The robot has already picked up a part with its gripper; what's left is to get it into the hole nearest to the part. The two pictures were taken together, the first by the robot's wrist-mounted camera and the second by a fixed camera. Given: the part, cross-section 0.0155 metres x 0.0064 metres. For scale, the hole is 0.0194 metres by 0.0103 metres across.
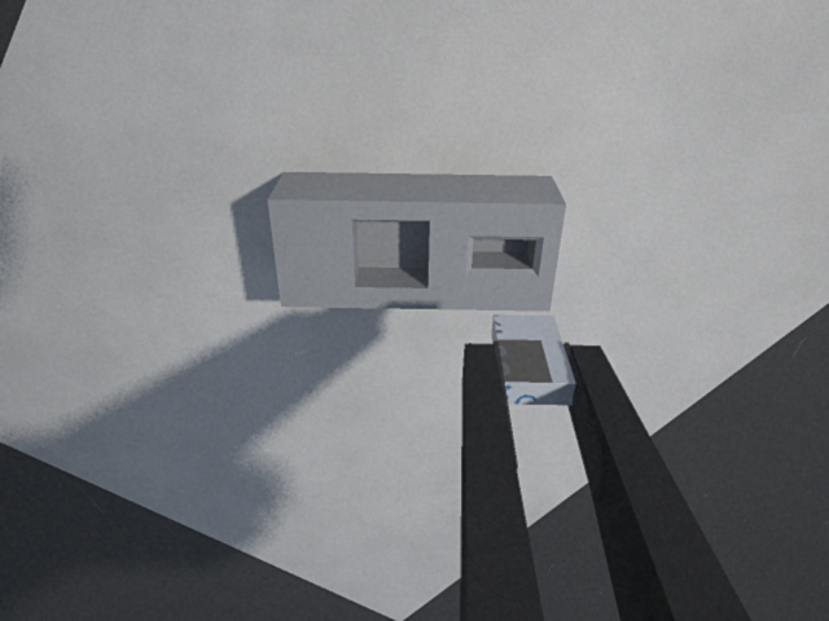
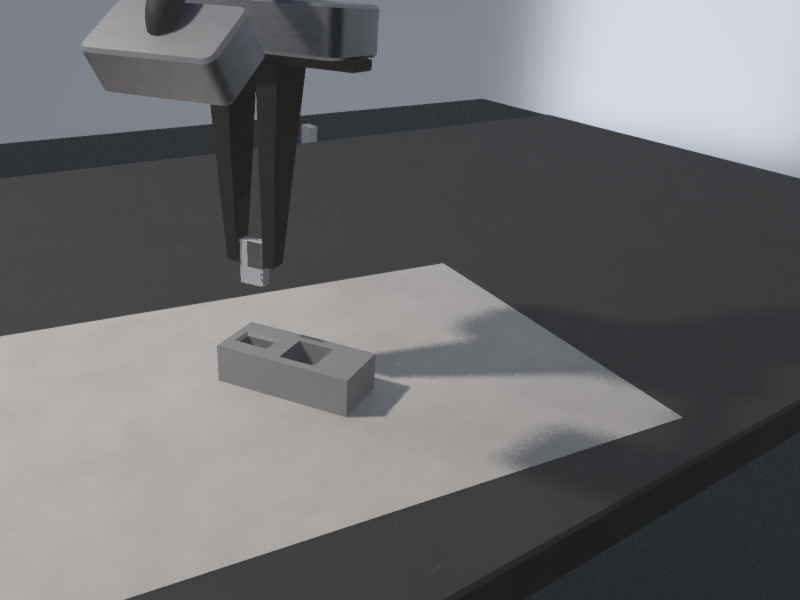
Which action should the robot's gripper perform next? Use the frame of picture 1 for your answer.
It's lined up and straight, so guide it straight in.

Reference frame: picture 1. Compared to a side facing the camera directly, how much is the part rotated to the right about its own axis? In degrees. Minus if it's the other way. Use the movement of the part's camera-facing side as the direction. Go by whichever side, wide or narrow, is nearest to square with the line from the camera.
17

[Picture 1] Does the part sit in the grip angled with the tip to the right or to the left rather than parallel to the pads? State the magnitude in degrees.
0°
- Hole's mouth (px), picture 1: (504, 256)
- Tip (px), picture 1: (522, 325)
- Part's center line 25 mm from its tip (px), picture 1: (537, 387)
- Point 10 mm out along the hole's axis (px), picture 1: (507, 272)
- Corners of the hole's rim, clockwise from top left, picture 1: (473, 241), (537, 242), (533, 272), (471, 270)
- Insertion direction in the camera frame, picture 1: [0.02, -0.53, 0.85]
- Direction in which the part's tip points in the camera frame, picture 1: [0.02, -0.54, 0.84]
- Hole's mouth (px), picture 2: (256, 339)
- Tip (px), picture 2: (254, 282)
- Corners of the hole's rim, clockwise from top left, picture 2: (238, 339), (248, 333), (274, 340), (265, 346)
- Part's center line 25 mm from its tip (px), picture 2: (254, 243)
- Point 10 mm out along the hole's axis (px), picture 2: (256, 325)
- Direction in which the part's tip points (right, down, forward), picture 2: [-0.05, 0.91, 0.40]
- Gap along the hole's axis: 38 mm
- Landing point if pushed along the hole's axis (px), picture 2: (256, 339)
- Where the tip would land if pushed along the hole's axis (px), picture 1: (505, 258)
